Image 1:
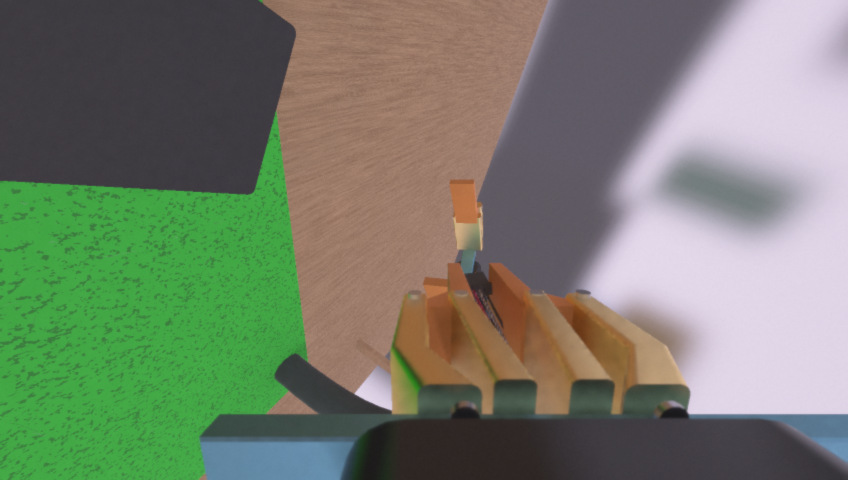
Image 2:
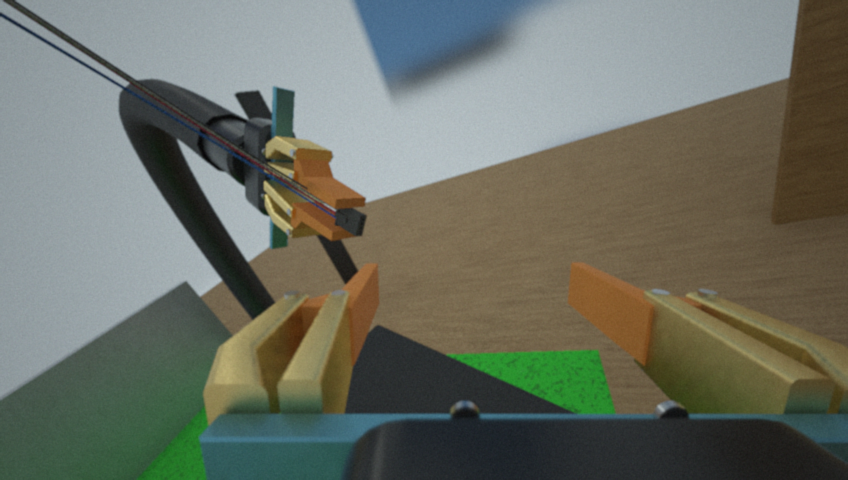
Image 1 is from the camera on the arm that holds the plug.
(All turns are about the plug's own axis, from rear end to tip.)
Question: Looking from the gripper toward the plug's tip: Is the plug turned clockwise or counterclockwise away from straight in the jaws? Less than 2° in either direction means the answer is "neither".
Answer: Counterclockwise

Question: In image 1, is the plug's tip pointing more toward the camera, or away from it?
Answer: Away

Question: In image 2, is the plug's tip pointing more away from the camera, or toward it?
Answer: Toward

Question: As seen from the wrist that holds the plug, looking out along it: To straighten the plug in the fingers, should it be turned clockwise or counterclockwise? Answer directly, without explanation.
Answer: Clockwise
